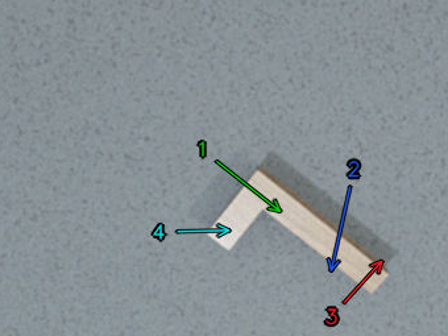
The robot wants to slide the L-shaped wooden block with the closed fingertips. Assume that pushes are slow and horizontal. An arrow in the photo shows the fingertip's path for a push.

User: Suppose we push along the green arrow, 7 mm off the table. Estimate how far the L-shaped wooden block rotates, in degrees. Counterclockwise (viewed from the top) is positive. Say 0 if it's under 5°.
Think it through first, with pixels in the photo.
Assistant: The push goes from [216, 161] to [279, 211].
In the photo, it goes mostly right.
The center of mass is at [297, 227].
The push's line passes through the center of mass.
Pushing right, through the center of mass, slides it with almost no turn.
Answer: 0
